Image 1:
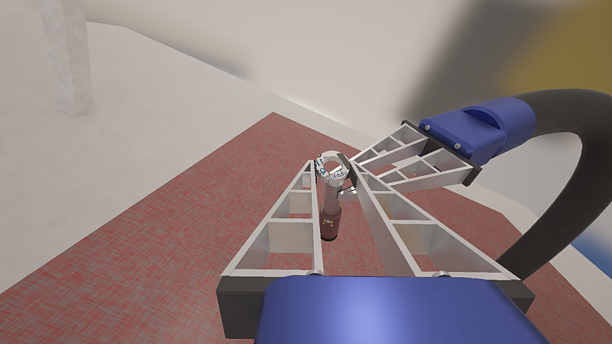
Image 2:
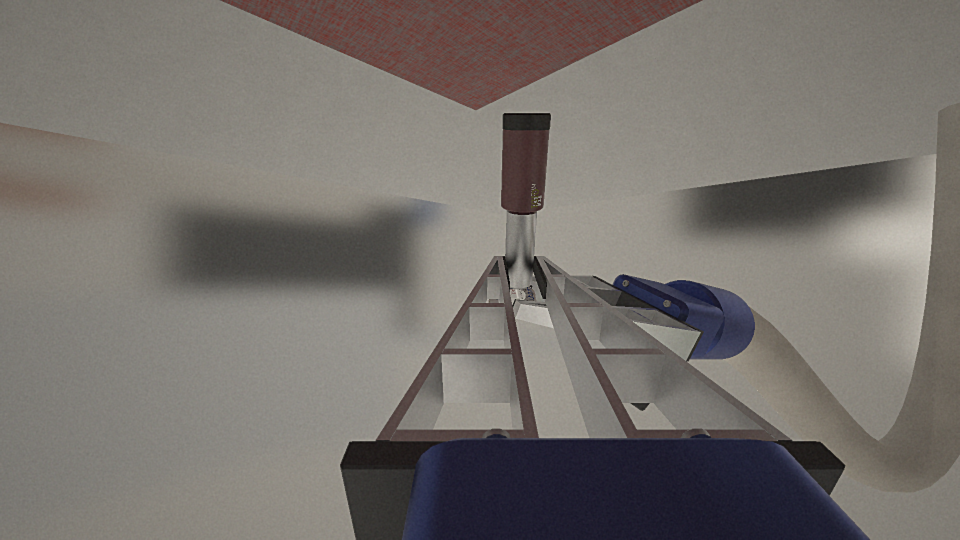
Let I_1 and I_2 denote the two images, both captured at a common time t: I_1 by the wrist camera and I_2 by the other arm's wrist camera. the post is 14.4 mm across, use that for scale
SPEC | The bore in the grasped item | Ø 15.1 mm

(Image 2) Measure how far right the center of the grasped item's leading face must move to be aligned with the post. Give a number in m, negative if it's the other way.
0.0031
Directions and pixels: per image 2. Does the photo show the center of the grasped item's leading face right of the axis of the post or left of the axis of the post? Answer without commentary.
left
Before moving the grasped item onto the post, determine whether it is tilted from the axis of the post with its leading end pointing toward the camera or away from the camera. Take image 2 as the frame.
toward
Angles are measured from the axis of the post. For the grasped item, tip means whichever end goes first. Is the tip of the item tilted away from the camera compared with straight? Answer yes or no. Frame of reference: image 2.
no
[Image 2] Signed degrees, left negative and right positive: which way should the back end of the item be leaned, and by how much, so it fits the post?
-12°
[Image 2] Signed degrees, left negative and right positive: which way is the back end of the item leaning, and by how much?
+12°
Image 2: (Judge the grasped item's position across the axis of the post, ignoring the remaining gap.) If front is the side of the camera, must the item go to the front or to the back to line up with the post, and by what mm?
To the front, 1.5 mm.
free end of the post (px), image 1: (335, 178)
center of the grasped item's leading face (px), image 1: (332, 168)
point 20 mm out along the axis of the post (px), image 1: (337, 158)
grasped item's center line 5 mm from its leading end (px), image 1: (332, 165)
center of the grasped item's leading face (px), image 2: (511, 297)
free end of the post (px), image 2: (518, 284)
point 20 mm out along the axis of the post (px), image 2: (516, 317)
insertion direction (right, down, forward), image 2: [0.00, -0.91, -0.42]
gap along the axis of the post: 0.0084 m
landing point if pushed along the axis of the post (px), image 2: (512, 283)
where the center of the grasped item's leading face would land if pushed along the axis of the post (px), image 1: (331, 176)
